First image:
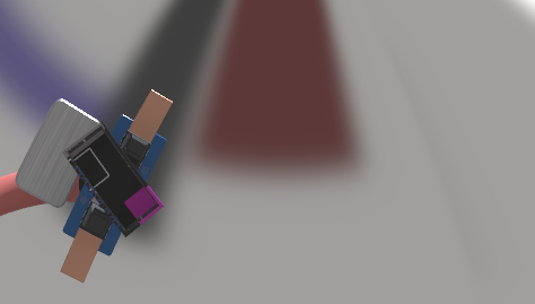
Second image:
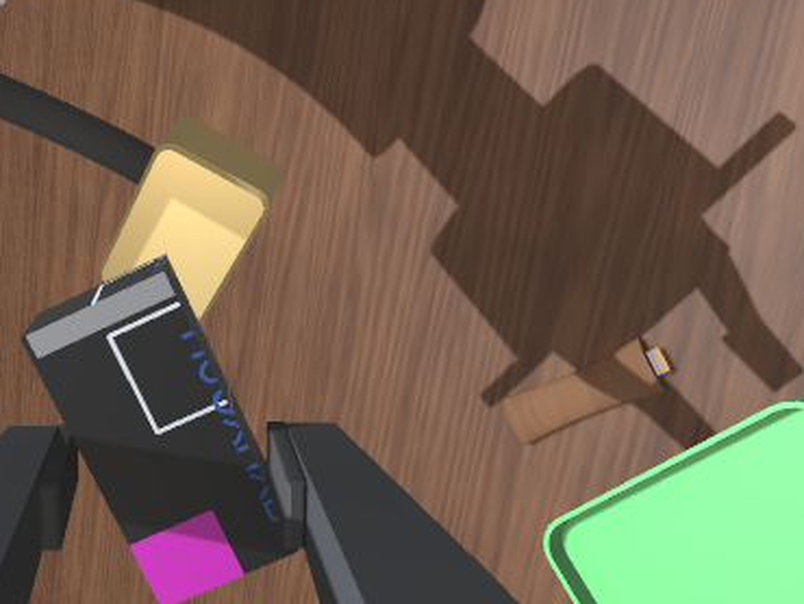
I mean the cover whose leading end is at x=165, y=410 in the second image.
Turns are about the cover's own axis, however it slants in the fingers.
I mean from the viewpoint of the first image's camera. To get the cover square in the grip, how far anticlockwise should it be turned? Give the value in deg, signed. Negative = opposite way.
25
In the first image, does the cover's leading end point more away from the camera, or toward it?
toward
